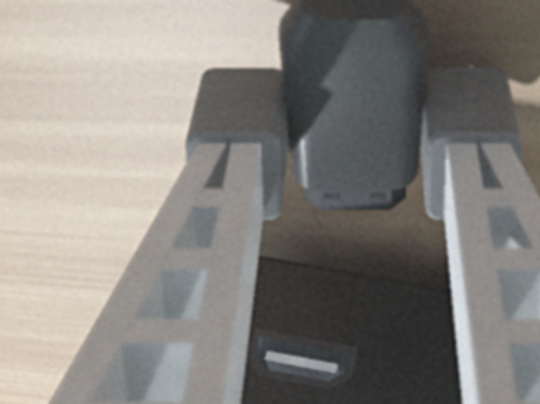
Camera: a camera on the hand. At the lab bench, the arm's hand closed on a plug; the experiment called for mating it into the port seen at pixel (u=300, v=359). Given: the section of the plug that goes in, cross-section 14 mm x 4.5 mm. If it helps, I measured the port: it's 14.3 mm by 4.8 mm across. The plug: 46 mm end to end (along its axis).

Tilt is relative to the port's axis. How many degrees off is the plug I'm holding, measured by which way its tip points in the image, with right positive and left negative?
-4.5°
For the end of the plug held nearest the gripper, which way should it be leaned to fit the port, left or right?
left
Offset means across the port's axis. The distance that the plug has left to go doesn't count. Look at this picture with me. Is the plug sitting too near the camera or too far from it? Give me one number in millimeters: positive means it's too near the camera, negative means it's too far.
-8.0 mm
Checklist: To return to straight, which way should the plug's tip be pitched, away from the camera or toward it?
The tip should be pitched 2.4° toward the camera.
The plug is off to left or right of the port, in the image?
Right
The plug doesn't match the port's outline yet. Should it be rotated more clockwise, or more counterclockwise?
It should be rotated more clockwise.
